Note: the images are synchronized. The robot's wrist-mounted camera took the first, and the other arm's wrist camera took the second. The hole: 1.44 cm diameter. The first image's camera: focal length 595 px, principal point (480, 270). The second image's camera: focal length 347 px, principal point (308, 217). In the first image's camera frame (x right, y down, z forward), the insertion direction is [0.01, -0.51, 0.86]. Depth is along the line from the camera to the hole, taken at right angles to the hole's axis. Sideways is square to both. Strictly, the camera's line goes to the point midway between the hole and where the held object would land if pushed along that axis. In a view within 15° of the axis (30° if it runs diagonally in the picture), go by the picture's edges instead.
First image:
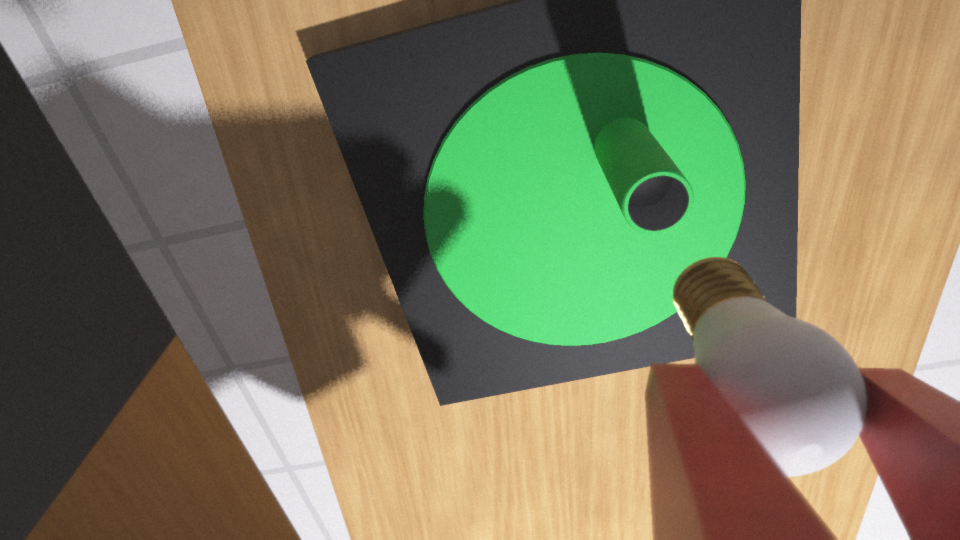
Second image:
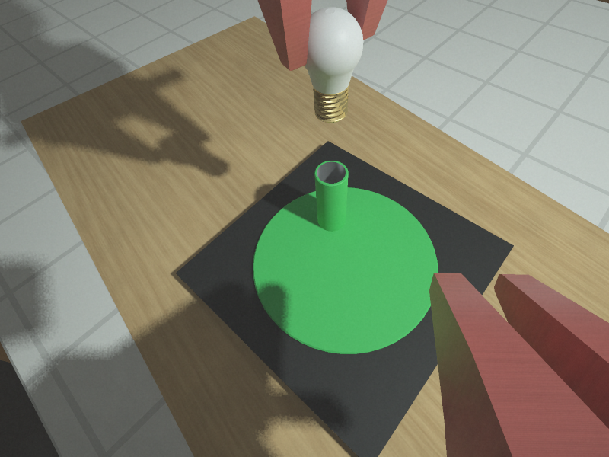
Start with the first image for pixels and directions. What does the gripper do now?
It's lined up and straight, so guide it straight in.
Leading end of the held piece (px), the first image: (708, 287)
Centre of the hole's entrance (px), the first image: (658, 203)
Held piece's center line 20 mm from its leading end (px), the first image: (750, 355)
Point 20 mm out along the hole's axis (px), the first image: (682, 243)
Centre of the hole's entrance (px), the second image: (331, 172)
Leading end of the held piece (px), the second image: (330, 112)
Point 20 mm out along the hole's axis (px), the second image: (331, 143)
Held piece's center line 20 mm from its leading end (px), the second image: (330, 68)
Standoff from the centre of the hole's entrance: 37.3 mm
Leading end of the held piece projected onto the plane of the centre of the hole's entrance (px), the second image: (331, 172)
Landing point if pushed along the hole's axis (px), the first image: (658, 204)
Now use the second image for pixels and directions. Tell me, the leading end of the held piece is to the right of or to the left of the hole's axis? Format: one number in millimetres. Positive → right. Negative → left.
0.1
